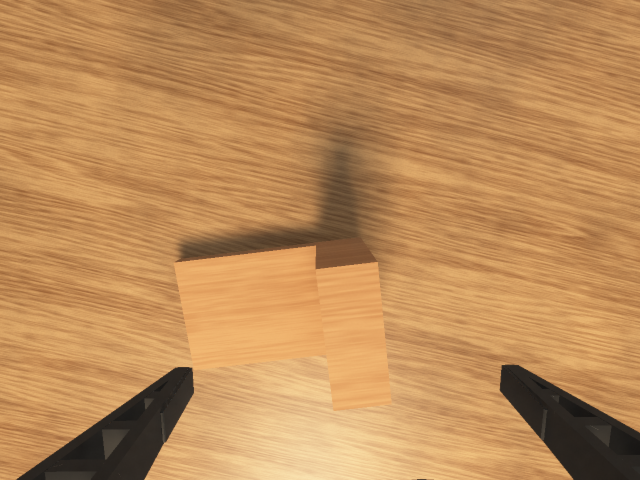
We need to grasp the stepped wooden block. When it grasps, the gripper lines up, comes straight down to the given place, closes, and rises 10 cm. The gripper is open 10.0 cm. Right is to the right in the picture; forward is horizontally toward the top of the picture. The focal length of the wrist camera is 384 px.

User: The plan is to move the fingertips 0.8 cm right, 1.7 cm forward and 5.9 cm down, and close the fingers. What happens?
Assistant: It's held firmly, and lifts cleanly.
